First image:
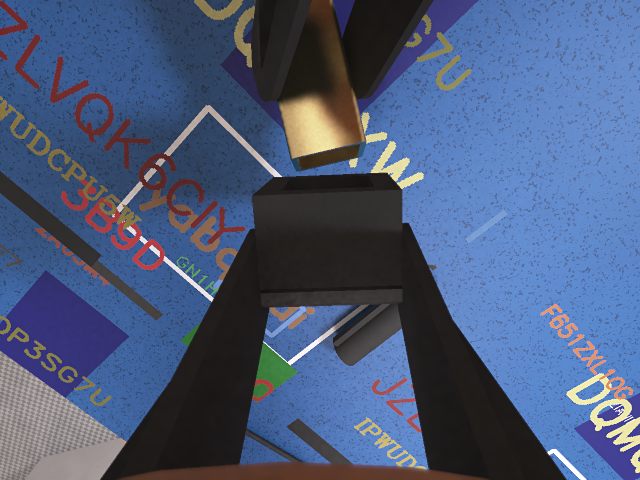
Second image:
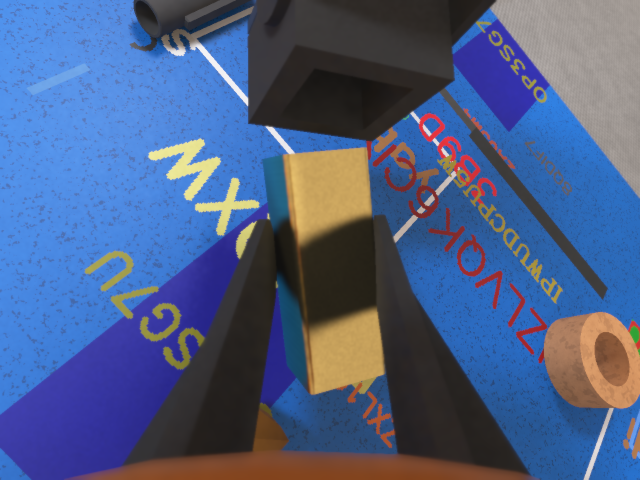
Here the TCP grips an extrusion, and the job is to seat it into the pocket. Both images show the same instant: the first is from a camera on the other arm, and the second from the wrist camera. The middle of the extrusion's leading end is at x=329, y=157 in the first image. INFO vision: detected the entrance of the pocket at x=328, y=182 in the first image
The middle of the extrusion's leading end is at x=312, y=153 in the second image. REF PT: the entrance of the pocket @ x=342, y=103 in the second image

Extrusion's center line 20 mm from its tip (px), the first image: x=312, y=87
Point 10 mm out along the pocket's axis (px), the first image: x=326, y=140
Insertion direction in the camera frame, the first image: [0.05, 0.96, 0.26]
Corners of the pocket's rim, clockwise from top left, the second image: x=314, y=68, x=414, y=88, x=363, y=130, x=278, y=117
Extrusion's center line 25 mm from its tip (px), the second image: x=322, y=257
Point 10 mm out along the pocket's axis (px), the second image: x=344, y=150
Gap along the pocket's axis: 0.0045 m
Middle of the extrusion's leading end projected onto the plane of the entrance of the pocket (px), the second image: x=311, y=135
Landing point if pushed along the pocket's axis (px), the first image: x=329, y=174

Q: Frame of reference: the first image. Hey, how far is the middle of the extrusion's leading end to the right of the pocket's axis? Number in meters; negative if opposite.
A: 0.0004

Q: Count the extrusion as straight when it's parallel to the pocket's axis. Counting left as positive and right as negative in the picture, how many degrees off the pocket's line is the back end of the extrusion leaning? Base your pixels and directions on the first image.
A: 11°

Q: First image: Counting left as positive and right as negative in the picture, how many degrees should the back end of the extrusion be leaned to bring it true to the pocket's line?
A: -11°

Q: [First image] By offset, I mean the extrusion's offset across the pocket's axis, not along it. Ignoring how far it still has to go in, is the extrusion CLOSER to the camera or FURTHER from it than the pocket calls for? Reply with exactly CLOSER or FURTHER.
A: FURTHER

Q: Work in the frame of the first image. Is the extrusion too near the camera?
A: No

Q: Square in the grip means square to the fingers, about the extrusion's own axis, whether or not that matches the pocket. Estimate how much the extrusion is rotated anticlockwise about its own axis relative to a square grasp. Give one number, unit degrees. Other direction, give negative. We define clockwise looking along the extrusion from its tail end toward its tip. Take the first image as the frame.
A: -23

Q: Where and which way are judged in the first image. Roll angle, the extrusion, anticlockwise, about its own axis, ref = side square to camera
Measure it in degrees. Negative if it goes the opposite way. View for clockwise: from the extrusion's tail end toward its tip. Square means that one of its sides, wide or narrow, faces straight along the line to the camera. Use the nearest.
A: 2

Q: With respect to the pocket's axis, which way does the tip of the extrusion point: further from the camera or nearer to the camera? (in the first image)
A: Nearer

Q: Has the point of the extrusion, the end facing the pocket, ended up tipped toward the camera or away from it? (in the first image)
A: Toward the camera

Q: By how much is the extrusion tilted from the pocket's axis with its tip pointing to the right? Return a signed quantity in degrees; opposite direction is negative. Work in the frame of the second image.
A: -4

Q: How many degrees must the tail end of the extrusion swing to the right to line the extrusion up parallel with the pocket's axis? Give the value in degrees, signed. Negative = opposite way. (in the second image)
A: -4
